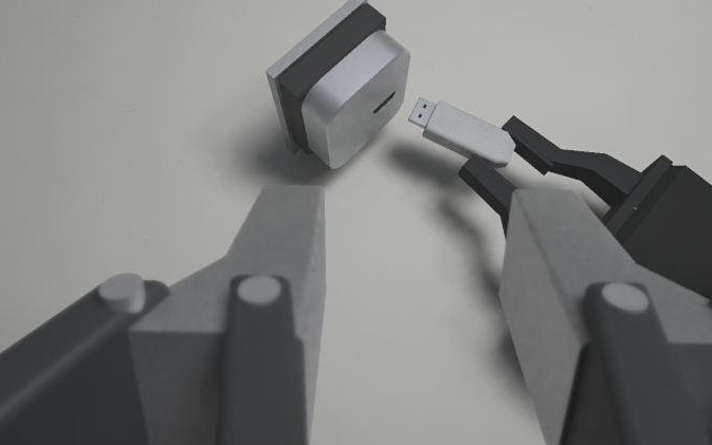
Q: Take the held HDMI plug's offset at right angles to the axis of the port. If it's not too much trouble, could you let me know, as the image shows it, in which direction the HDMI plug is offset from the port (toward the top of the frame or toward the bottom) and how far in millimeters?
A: Toward the top of the frame, 7 mm
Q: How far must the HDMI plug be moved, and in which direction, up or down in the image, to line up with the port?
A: 7 mm down
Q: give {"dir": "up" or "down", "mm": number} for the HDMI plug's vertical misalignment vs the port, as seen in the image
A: {"dir": "up", "mm": 7}
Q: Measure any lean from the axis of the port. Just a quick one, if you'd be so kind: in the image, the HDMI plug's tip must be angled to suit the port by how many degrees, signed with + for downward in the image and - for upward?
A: -15°
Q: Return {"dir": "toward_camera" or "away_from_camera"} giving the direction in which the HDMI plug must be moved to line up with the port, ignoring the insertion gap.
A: {"dir": "toward_camera"}
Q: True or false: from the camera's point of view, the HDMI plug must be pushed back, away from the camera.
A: False
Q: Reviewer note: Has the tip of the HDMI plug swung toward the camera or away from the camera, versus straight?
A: The tip has swung 11° toward the camera.
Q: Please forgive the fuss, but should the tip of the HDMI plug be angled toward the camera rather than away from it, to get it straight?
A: No
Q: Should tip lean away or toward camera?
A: away
